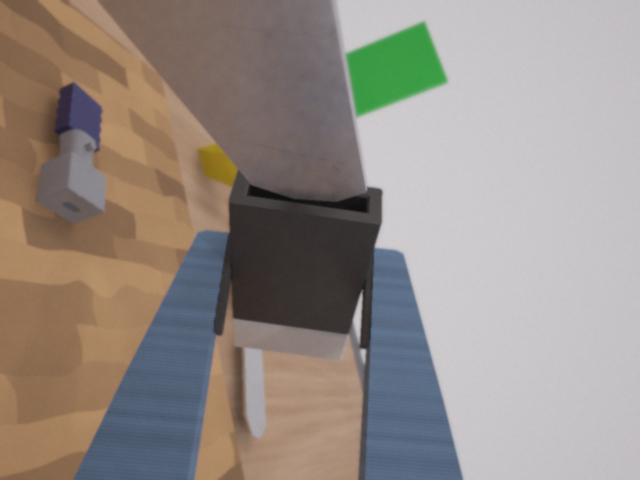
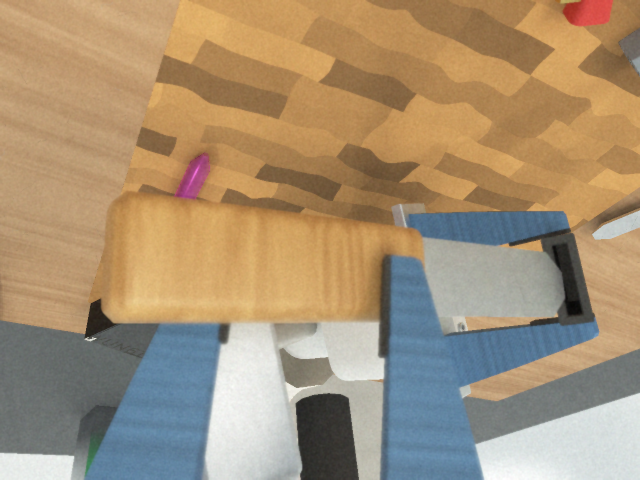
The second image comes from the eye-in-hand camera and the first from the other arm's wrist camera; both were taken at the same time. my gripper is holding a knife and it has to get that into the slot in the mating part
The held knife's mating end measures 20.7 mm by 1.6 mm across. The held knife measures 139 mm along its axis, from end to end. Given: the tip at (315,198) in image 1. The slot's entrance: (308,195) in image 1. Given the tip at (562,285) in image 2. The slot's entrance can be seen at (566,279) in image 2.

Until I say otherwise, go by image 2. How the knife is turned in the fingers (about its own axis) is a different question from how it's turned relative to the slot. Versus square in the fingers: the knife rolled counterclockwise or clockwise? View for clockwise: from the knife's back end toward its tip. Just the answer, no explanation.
counterclockwise
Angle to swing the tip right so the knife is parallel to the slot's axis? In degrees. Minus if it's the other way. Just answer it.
-31
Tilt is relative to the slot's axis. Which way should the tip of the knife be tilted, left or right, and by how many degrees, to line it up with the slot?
Left, 31 degrees
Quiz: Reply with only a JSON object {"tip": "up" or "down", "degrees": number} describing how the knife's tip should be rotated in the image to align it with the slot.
{"tip": "up", "degrees": 5}
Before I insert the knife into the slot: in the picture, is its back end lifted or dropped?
Lifted
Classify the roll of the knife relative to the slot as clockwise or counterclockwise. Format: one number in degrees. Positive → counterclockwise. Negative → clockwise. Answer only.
-2
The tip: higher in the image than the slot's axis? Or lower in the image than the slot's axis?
lower
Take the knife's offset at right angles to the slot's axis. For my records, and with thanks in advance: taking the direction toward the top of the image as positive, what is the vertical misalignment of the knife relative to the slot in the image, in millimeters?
-2 mm
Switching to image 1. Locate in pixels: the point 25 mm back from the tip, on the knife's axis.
(288,144)
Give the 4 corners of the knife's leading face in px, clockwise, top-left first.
(294,194), (337,197), (336,201), (294,198)
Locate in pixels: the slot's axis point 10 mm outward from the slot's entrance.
(313,155)
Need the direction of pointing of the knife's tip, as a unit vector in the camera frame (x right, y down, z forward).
[0.15, 0.23, 0.96]
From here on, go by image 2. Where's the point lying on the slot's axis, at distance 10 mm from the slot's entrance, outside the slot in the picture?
(566,282)
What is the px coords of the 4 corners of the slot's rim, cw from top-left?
(551,245), (565,243), (582,314), (568,315)
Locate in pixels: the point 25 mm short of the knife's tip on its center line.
(513,282)
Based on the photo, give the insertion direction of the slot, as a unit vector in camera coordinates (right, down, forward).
[0.45, -0.01, 0.89]
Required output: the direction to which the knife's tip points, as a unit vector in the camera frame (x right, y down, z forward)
[0.84, 0.09, 0.53]
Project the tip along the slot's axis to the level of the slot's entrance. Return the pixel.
(562,284)
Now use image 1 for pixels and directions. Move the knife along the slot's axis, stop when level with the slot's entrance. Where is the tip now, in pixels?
(314,202)
